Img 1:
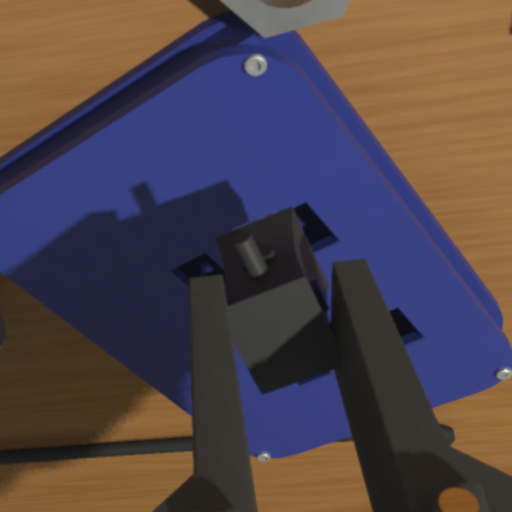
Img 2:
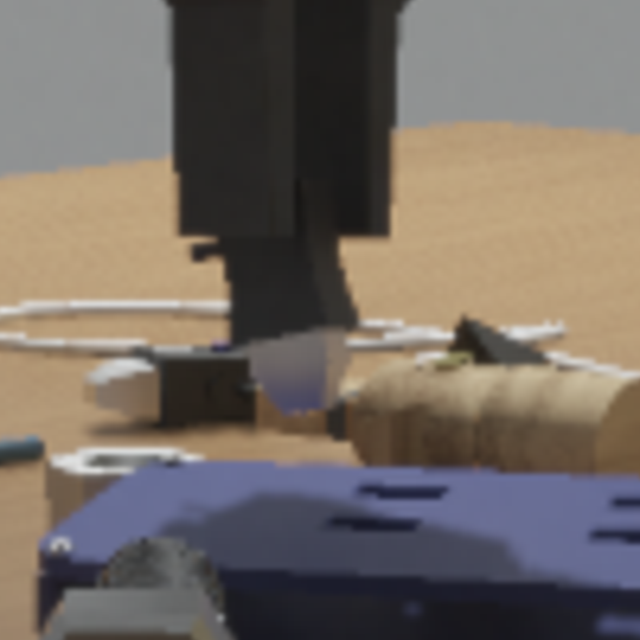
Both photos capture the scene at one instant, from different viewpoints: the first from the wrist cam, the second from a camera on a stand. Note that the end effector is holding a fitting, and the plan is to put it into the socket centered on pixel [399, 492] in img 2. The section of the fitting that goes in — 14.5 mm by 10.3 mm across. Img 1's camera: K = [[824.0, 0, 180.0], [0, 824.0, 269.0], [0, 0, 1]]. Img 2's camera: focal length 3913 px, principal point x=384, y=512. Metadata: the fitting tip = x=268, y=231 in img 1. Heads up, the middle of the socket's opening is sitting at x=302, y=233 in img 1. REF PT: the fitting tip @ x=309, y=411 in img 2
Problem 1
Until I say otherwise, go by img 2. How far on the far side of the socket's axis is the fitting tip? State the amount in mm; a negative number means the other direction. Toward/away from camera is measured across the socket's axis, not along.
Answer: 4
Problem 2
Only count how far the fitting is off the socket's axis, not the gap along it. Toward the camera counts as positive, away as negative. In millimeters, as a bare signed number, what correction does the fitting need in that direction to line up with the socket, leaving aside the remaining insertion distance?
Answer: 4
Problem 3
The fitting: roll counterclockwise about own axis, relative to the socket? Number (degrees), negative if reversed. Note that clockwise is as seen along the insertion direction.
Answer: -11.2
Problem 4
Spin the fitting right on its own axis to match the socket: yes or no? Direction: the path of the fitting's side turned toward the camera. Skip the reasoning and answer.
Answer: Yes
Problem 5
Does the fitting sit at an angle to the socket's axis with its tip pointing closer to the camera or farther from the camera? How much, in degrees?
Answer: 12.8° closer
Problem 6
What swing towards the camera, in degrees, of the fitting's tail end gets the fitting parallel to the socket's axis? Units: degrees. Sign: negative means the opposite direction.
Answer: 12.8
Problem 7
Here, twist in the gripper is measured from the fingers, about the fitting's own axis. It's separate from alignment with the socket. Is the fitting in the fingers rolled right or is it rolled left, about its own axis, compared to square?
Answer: Right
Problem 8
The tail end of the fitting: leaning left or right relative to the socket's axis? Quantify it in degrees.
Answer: 10.8° left
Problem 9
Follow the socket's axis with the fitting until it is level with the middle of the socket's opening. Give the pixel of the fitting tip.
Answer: x=308, y=487
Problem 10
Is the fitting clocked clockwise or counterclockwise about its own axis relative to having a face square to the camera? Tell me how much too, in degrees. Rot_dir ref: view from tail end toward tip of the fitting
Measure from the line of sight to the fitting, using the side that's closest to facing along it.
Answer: Hard to tell from this view: probably between 50.0° clockwise and 15.0° clockwise. I'd look again from closer, or from another side.
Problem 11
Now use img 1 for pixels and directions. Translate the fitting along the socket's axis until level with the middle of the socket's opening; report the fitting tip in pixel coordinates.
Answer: x=266, y=188
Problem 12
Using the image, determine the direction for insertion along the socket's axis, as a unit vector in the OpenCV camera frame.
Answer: [0.04, -0.73, 0.68]
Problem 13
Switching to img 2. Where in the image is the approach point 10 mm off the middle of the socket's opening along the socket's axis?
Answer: x=400, y=434
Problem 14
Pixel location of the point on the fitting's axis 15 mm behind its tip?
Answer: x=293, y=325
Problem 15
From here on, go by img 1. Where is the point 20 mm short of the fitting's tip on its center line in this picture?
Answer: x=275, y=281
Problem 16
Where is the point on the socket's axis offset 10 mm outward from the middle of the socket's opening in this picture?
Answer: x=305, y=265
